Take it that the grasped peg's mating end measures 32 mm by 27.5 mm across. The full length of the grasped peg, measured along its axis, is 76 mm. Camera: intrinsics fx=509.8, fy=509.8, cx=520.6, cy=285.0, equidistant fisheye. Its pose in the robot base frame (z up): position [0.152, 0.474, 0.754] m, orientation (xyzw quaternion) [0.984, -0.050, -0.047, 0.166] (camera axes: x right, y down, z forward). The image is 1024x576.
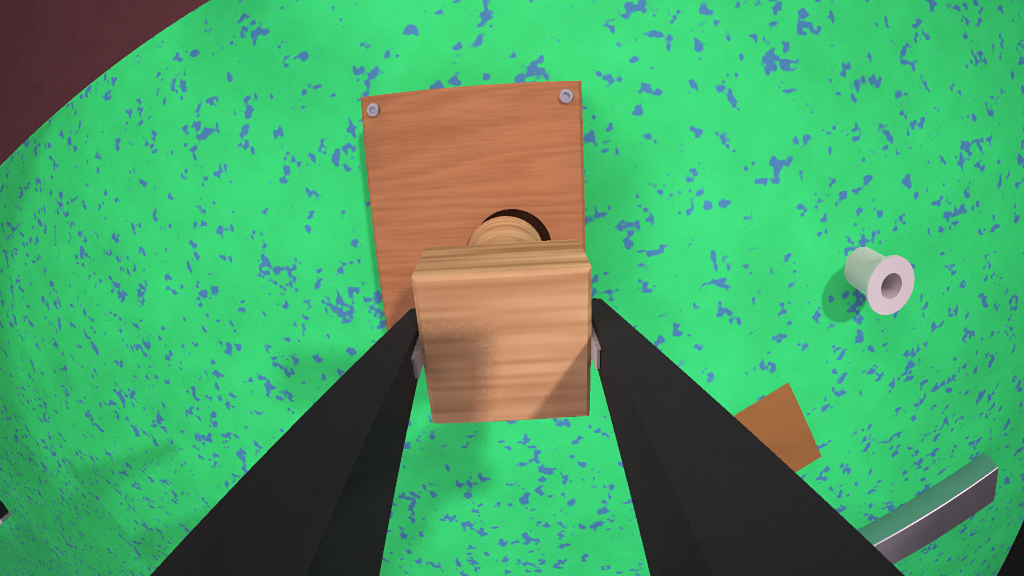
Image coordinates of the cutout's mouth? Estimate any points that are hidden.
(512, 247)

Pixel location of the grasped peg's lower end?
(505, 253)

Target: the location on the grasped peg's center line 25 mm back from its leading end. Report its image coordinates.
(505, 276)

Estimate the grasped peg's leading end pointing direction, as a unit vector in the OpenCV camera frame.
[-0.03, -0.36, 0.93]

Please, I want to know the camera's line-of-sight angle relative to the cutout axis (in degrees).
16.1

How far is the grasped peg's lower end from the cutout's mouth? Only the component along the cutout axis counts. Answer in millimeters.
4.0 mm

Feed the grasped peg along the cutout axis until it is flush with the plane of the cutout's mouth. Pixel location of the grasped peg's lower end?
(506, 250)

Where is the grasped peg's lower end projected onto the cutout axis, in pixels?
(511, 250)

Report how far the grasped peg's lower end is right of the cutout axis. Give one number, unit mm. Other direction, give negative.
-1.7

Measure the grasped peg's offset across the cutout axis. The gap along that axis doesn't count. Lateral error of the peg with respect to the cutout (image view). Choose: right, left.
Left

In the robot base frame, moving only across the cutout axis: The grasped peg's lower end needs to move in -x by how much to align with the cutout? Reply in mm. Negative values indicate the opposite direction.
-2.2

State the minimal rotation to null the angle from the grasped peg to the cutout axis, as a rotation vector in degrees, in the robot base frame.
[-2, -6, 0]

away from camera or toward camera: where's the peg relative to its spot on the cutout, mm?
away from camera, 1.7 mm

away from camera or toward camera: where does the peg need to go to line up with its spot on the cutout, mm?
toward camera, 1.7 mm

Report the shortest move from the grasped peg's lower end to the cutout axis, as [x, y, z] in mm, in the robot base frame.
[2.2, 0.8, 0.0]

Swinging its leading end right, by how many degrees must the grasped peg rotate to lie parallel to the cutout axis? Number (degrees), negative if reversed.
+6.2

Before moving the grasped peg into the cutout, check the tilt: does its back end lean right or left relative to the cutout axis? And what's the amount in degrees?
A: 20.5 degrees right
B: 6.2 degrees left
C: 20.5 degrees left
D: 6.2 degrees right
D

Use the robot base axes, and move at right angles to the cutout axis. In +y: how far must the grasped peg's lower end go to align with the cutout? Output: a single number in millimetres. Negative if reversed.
+0.8

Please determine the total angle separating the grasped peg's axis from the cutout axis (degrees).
6.2

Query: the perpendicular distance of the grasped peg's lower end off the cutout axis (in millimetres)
2.4
